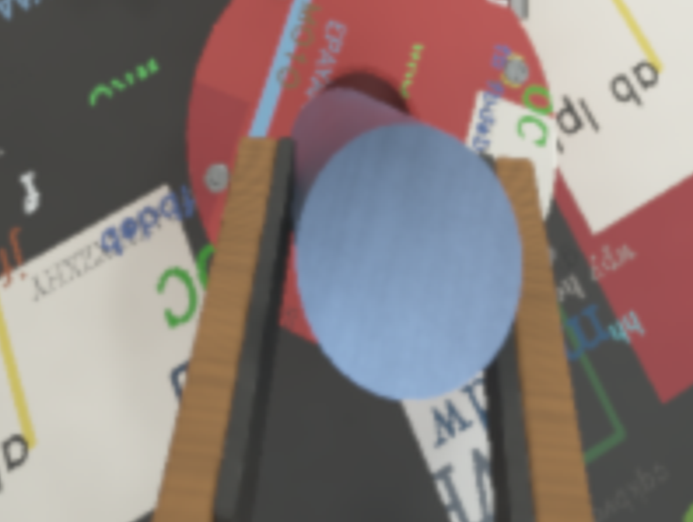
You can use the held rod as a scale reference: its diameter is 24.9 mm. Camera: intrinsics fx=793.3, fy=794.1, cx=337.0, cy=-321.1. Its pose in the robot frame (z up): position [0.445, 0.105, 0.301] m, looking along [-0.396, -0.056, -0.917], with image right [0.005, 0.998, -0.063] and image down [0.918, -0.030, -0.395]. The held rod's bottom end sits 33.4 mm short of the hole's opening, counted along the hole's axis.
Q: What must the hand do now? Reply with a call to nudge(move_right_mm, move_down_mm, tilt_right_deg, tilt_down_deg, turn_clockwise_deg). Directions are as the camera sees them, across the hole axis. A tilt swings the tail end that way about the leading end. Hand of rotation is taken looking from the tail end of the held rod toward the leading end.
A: nudge(3.3, 1.1, -7, 2, 0)
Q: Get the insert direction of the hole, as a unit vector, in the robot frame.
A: [0.00, 0.00, -1.00]
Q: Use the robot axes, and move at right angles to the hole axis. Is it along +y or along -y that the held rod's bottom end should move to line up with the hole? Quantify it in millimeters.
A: 3 mm +y
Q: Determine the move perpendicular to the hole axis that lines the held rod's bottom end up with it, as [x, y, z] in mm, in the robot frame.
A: [1.1, 3.3, 0.0]
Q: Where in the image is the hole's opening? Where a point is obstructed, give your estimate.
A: [359, 133]
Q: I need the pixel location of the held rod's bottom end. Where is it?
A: [340, 146]
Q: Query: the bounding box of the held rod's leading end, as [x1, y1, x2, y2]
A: [289, 88, 390, 206]
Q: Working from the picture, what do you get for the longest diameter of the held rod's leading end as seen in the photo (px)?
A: 119
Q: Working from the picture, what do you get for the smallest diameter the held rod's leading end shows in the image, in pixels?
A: 102
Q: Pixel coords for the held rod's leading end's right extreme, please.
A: [391, 145]
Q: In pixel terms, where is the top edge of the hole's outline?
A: [358, 72]
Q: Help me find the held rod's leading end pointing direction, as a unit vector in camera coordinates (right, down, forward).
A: [-0.06, 0.43, 0.90]
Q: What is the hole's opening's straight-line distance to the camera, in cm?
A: 25.5 cm
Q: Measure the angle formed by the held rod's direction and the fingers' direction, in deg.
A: 44.9
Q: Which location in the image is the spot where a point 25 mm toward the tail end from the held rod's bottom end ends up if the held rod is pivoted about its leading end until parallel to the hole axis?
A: [333, 163]
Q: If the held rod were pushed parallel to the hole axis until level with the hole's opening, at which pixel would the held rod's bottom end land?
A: [347, 128]
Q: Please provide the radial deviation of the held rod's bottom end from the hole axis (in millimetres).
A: 3
